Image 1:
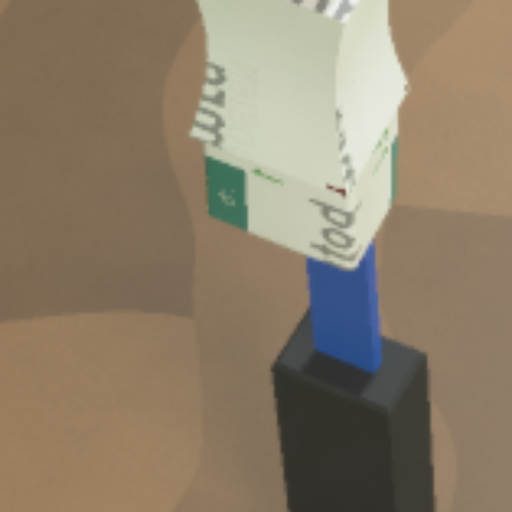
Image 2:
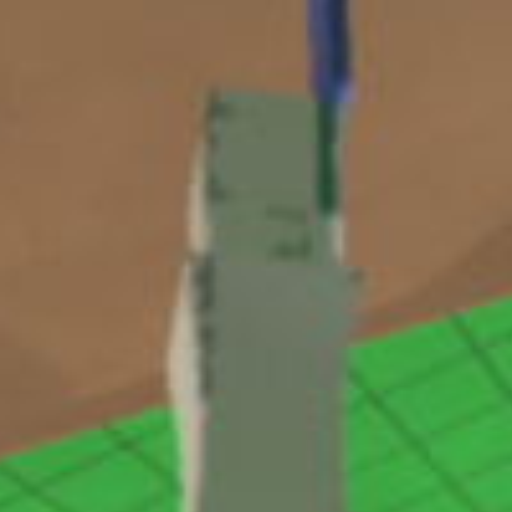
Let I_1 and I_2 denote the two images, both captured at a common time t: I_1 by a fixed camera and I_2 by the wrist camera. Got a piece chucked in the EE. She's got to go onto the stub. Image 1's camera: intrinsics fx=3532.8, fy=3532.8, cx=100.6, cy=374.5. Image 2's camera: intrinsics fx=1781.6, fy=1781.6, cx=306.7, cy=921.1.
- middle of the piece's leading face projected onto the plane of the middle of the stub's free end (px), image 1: (305, 235)
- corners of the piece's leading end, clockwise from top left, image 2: (210, 82), (340, 98), (306, 224), (188, 211)
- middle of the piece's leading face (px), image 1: (302, 204)
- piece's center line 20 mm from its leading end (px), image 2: (260, 354)
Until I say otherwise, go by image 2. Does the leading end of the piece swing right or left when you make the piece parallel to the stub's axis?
left
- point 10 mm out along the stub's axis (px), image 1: (329, 131)
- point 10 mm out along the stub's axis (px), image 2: (337, 205)
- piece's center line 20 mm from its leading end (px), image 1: (299, 93)
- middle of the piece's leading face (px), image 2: (261, 157)
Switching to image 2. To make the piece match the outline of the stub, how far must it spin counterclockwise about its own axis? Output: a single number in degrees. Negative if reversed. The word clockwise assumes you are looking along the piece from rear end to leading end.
-2
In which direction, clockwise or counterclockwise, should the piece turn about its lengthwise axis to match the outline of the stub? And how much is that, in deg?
2 degrees clockwise
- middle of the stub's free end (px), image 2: (332, 115)
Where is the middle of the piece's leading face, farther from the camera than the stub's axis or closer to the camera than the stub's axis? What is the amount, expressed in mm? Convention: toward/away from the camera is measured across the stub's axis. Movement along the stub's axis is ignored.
1 mm closer
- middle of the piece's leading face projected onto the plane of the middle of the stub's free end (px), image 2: (259, 107)
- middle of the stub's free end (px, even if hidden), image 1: (334, 188)
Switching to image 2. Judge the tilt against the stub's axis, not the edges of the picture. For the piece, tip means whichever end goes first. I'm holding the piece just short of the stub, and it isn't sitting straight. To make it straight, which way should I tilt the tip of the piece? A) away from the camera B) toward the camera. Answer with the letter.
A
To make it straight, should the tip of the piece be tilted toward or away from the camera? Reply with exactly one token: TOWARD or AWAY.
AWAY
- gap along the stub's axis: 6 mm
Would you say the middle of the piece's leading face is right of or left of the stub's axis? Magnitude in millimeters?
7 mm left
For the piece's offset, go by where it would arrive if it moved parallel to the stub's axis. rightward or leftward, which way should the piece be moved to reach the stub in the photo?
rightward
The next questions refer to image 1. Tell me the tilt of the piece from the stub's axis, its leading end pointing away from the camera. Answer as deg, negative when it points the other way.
3
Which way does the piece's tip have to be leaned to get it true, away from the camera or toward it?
Toward
